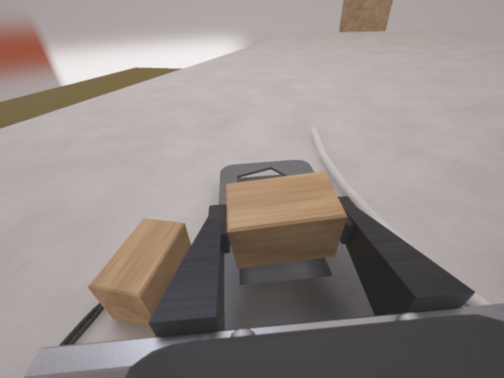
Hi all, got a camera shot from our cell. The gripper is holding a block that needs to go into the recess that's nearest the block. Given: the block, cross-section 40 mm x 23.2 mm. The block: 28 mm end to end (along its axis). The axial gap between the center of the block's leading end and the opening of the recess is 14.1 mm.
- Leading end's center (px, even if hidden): (281, 239)
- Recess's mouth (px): (281, 257)
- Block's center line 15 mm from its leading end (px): (281, 218)
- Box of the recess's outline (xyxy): [237, 234, 332, 285]
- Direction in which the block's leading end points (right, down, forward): [0.09, 0.70, 0.71]
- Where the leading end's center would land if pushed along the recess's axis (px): (280, 259)
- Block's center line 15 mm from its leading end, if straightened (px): (282, 214)

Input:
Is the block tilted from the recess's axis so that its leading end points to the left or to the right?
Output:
Right

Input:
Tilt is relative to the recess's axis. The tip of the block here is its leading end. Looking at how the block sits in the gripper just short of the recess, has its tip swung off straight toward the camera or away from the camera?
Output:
Its tip has swung 9.6° away from the camera.

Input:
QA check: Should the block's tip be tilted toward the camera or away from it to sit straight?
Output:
The tip should be tilted 9.6° toward the camera.

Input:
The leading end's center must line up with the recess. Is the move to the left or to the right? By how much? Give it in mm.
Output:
0.6 mm right

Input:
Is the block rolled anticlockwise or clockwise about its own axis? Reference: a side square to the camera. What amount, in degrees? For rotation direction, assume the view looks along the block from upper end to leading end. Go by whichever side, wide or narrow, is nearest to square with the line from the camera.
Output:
10.0° anticlockwise
